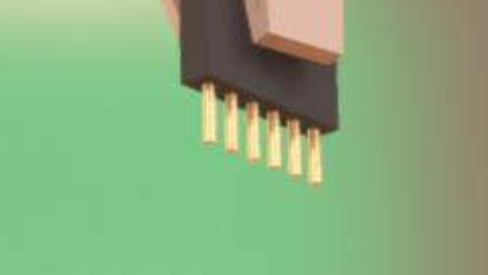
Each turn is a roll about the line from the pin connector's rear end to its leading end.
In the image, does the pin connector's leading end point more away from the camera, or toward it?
toward

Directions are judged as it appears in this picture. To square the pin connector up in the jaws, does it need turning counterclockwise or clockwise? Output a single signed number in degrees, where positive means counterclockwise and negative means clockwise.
9.3
